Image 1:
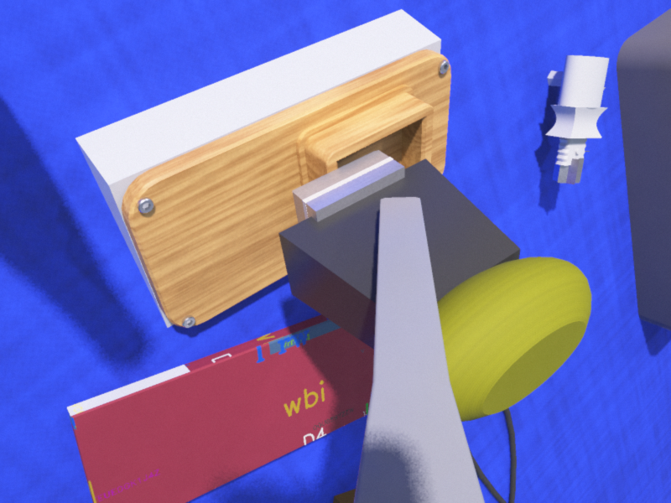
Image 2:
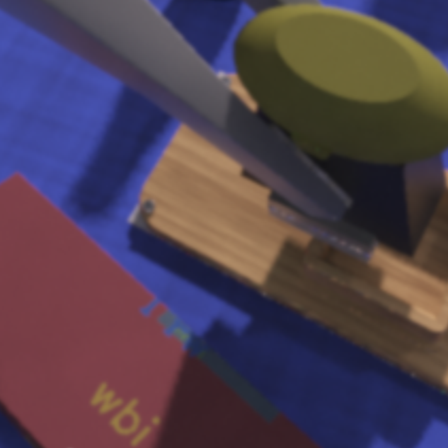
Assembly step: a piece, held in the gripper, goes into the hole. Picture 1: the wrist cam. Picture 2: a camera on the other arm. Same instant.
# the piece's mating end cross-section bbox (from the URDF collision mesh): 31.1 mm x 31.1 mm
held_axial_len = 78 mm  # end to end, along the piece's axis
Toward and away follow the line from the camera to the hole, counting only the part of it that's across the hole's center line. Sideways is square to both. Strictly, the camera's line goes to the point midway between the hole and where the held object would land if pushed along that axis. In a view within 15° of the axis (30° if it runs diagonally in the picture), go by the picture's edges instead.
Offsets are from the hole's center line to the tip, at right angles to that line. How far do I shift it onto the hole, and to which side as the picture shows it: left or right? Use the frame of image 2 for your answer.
19 mm to the right
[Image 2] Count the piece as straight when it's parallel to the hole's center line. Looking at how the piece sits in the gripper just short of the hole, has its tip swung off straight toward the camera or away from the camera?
Its tip has swung 3° toward the camera.
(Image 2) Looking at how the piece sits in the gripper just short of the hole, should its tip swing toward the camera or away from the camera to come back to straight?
Its tip should swing 3° away from the camera.
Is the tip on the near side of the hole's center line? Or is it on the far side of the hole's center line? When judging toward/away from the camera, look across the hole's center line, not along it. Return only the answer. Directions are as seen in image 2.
far side
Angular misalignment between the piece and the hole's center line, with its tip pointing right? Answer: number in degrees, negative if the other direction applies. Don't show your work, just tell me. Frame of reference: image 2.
1
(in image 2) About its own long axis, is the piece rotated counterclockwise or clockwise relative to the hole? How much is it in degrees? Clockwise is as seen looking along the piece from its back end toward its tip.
0°
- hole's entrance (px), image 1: [384, 184]
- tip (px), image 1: [338, 209]
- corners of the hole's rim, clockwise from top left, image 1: [339, 162], [424, 119], [421, 203], [345, 246]
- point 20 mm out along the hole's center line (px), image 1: [426, 214]
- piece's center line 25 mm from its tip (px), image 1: [389, 249]
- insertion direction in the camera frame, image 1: [-0.61, -0.52, 0.60]
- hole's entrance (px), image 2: [402, 231]
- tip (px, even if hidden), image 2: [341, 195]
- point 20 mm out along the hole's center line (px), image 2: [408, 208]
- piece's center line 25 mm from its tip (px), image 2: [343, 158]
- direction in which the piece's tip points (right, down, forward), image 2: [0.10, 0.54, 0.83]
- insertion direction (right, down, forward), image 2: [0.09, 0.50, 0.86]
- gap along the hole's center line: 1 mm
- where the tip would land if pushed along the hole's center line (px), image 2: [341, 196]
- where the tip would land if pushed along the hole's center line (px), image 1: [336, 207]
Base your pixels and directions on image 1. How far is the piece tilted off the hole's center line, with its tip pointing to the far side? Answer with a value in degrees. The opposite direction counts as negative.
3
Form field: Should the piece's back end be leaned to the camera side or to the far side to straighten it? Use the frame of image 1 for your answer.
The back end should be leaned 3° to the far side.
